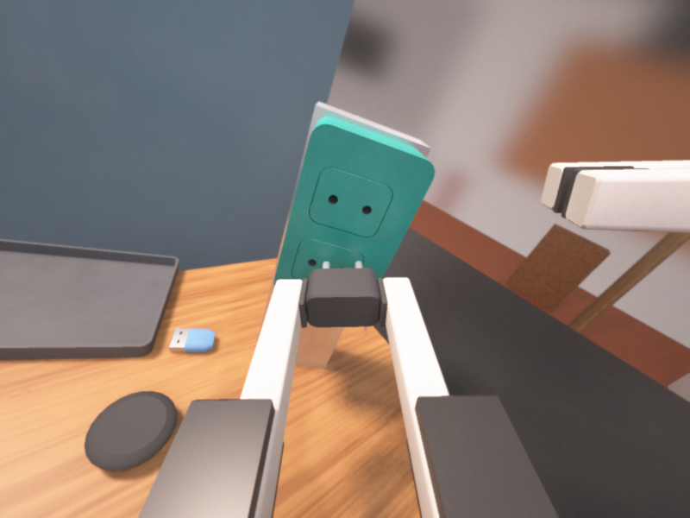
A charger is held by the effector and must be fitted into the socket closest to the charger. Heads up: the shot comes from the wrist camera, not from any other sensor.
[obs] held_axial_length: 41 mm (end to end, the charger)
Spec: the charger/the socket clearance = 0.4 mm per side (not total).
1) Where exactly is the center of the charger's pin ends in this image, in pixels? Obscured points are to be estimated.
[342, 263]

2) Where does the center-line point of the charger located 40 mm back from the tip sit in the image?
[343, 311]

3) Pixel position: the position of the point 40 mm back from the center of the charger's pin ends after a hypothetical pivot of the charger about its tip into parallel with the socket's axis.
[343, 311]

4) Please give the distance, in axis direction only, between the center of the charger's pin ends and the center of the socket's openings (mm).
3 mm

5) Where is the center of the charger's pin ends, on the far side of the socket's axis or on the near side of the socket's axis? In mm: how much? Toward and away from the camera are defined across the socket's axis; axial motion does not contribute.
near side, 5 mm

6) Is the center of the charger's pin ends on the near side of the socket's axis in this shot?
yes

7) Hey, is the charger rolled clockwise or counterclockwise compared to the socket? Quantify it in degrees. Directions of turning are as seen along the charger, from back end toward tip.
counterclockwise, 19 degrees

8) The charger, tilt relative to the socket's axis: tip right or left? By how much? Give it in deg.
0 degrees

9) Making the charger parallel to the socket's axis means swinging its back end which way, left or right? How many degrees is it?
0 degrees

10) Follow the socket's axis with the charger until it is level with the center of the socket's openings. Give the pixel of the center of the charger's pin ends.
[342, 260]

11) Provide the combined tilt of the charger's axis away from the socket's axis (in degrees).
0 degrees
